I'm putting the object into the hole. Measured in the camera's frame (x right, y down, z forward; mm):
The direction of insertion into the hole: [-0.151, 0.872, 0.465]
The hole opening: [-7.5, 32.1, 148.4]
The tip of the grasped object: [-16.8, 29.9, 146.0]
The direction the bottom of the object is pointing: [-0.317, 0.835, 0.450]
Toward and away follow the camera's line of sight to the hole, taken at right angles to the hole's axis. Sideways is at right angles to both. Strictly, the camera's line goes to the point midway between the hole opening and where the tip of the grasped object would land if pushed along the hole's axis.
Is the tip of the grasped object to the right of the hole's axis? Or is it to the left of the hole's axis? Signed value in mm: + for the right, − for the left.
-9.7
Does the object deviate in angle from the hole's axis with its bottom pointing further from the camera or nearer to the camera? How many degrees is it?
0 degrees
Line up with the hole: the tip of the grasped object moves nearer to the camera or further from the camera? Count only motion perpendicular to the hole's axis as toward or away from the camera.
further
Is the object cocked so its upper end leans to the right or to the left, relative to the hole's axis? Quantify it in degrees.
right, 10 degrees
